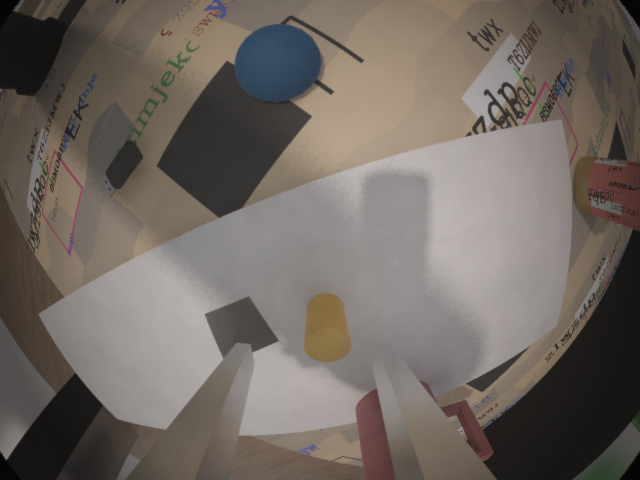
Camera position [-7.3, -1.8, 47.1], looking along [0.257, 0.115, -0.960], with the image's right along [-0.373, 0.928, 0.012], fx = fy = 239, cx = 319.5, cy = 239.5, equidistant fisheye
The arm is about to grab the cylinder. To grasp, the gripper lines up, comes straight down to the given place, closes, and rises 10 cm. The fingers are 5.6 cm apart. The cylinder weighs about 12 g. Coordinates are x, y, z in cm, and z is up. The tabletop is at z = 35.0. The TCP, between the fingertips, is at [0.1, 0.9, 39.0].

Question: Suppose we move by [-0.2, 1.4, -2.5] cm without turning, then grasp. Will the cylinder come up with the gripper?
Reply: Yes.
